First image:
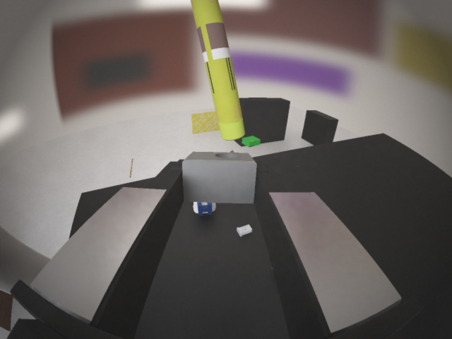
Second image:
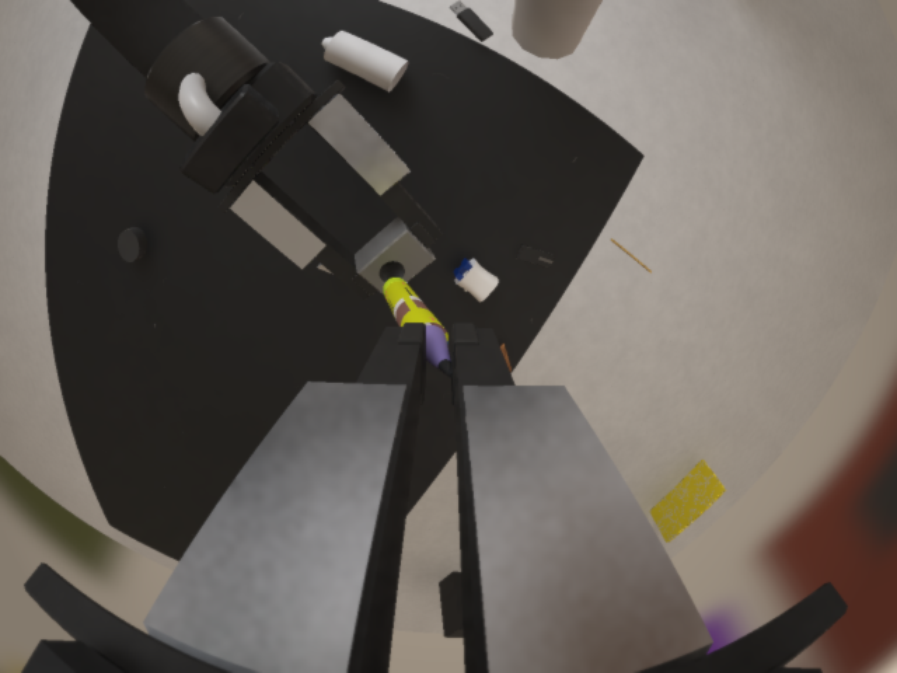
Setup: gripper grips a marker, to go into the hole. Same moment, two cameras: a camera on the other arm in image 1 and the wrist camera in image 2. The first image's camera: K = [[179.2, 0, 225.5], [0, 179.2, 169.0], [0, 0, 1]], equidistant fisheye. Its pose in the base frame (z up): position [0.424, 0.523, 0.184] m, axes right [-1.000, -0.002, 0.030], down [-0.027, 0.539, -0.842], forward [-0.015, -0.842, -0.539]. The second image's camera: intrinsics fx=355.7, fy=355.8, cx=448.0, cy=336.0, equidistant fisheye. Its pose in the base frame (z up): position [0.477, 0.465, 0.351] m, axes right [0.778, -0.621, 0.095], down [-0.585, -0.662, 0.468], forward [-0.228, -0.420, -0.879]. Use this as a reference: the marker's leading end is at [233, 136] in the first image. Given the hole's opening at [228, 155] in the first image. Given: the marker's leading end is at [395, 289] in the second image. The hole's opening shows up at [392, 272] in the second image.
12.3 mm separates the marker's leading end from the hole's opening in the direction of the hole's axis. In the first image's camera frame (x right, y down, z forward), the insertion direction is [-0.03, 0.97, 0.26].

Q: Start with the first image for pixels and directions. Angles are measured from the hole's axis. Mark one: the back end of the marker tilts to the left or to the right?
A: left

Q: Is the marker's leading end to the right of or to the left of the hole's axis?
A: right

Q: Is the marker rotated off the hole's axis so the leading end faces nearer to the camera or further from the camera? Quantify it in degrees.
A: 17° further

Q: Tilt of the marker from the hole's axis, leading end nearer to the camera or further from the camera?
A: further

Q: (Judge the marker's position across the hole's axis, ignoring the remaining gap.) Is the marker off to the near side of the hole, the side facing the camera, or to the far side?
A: far
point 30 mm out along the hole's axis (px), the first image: [229, 109]
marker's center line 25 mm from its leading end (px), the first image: [226, 99]
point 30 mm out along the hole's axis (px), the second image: [400, 298]
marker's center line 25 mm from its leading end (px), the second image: [401, 298]
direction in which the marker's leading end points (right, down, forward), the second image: [-0.28, -0.34, 0.90]
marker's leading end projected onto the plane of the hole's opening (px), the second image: [392, 279]
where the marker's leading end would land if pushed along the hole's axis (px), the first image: [232, 154]
